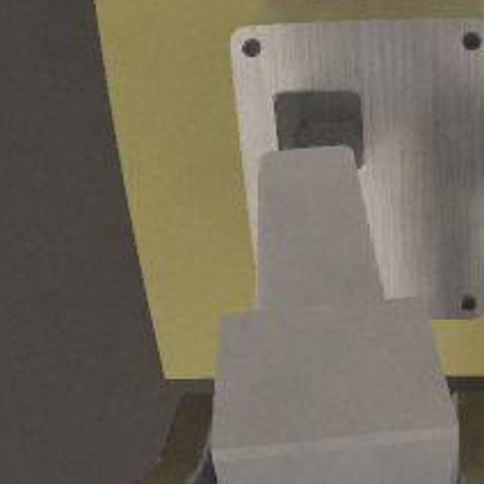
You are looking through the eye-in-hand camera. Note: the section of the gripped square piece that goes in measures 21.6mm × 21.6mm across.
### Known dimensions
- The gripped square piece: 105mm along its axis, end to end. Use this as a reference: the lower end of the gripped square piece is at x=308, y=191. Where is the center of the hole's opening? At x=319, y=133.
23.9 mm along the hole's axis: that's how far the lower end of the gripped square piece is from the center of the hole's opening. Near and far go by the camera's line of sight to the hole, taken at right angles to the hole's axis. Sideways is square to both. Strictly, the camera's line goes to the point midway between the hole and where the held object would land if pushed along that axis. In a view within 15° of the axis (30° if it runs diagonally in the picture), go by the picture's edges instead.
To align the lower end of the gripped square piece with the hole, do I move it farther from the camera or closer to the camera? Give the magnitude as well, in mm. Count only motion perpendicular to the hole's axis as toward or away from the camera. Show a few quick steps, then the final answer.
Tip at x=308, y=191, hole at x=319, y=133
Gap along the axis ≈ 23.9 mm
Pushed straight in, it lands at x=320, y=153
Its miss has a component of 18.7 px farther from the camera
Scale that way ≈ 3.65 px/mm
Offset = 18.7 / 3.65 = 5.1 mm
=> 5.1 mm closer

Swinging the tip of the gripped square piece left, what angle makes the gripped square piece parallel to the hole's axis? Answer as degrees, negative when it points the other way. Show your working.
Tip at x=308, y=191
50 mm back along its center line: x=319, y=305
If it were straight, that would be at x=275, y=302
The difference has a component of 43.5 px right
At about 5.53 px/mm, that's 43.5 / 5.53 = 7.9 mm
Its back end leans asin(7.9 / 50) = 9° that way, so its tip points left
=> -9
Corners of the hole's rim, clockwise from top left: x=272, y=94, x=360, y=90, x=364, y=172, x=279, y=175
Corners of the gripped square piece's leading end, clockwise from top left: x=257, y=152, x=353, y=144, x=357, y=228, x=266, y=236
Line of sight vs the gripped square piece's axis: 25°
